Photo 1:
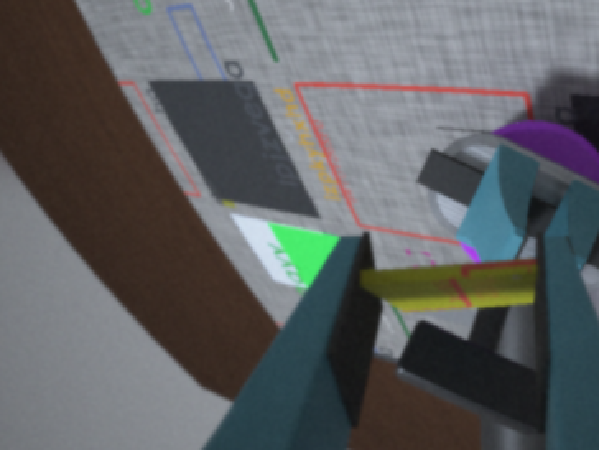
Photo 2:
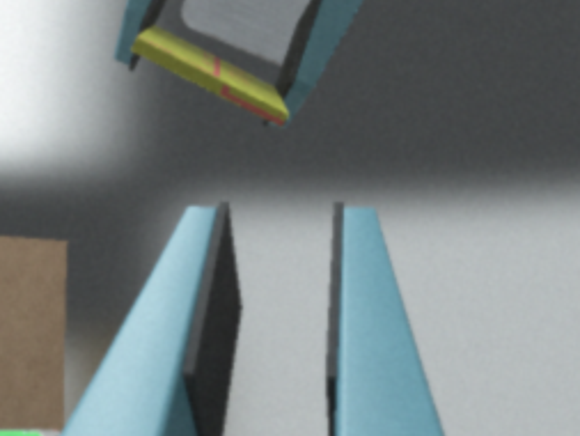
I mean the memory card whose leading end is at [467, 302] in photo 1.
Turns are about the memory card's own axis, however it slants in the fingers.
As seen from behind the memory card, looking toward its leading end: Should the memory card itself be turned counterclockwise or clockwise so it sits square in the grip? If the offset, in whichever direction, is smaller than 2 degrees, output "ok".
clockwise

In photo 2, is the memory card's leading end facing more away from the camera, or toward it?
toward

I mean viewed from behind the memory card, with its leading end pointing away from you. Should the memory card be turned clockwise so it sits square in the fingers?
yes
